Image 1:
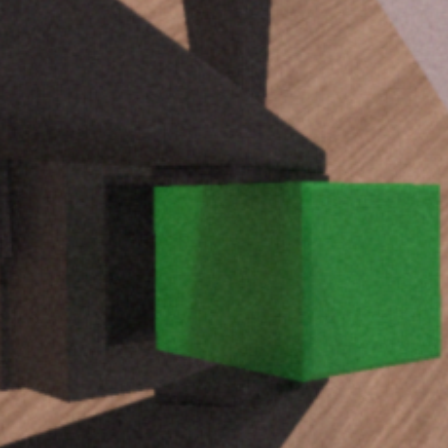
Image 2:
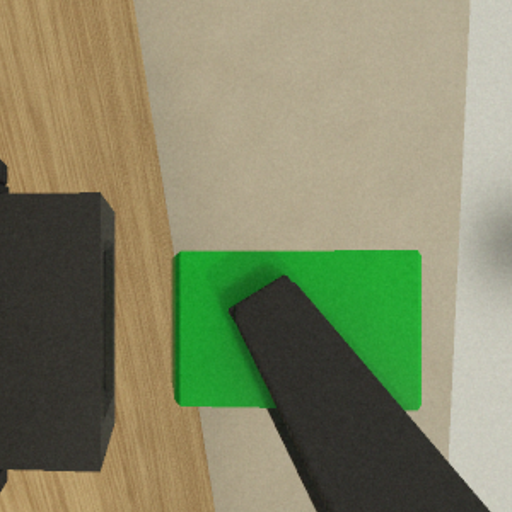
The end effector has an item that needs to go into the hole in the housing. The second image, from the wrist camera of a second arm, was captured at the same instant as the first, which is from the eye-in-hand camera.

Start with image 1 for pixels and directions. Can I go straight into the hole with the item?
Yes. It's lined up and straight, so slide it straight in.
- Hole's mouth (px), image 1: x=185, y=261
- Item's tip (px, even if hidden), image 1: x=221, y=263
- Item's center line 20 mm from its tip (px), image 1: x=291, y=269
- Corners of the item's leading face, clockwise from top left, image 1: x=157, y=192, x=278, y=193, x=279, y=327, x=158, y=342
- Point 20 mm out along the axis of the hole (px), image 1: x=248, y=265
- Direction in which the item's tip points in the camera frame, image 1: [-0.69, -0.01, 0.73]
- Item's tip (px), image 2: x=173, y=323
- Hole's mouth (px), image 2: x=109, y=323
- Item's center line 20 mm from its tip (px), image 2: x=282, y=324
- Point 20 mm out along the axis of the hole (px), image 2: x=216, y=324
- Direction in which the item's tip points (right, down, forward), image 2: [-0.99, 0.00, 0.11]
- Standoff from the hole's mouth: 12 mm
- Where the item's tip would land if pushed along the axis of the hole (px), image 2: x=109, y=323
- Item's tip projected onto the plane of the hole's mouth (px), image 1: x=185, y=261
